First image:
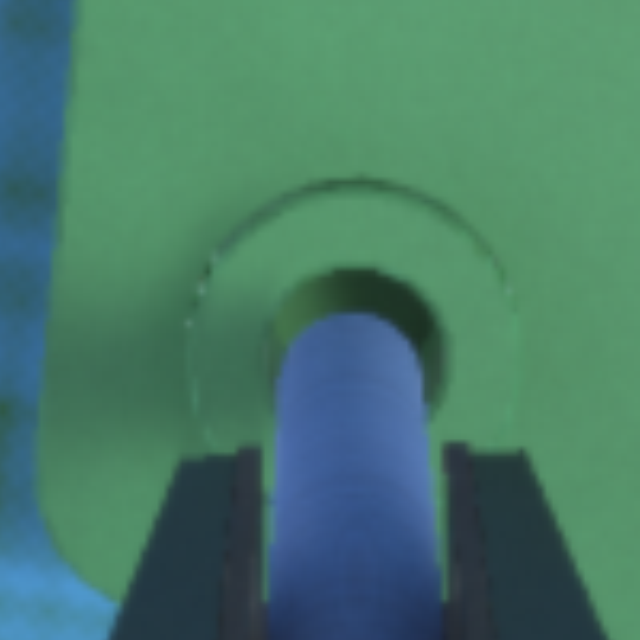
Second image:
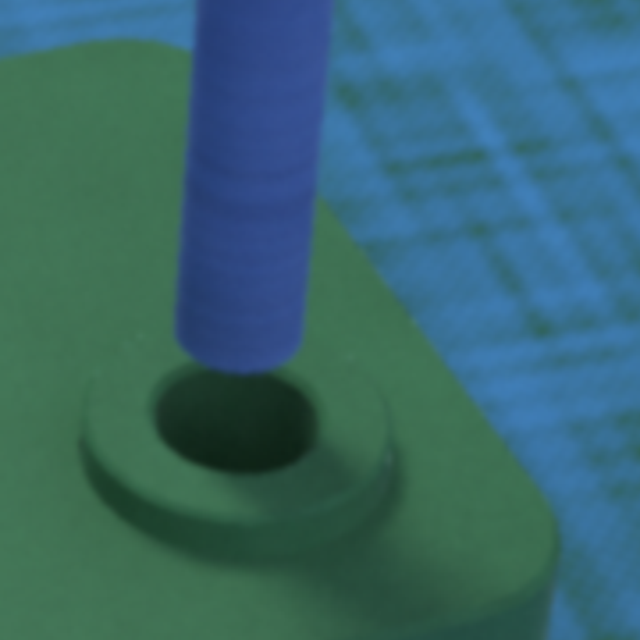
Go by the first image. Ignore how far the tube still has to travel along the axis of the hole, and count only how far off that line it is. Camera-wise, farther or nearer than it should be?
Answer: Nearer
